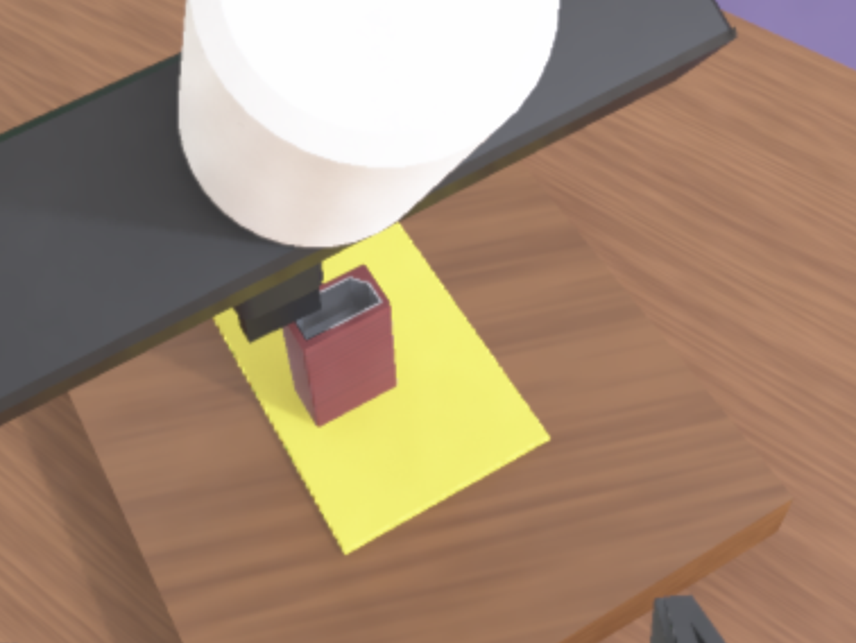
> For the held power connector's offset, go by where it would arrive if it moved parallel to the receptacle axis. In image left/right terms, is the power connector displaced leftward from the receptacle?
Yes
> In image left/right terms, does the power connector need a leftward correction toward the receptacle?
No
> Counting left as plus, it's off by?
14 mm
